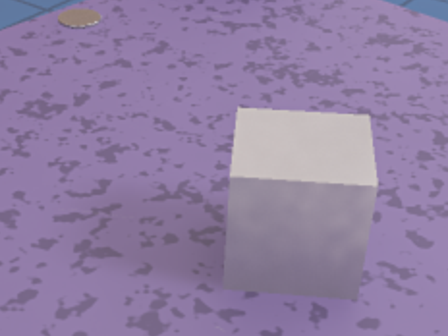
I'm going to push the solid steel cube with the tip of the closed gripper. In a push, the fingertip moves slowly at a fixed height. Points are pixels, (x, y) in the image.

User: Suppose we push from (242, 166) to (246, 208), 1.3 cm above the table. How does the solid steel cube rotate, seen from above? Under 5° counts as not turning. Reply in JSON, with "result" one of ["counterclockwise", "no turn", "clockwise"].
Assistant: {"result": "counterclockwise"}
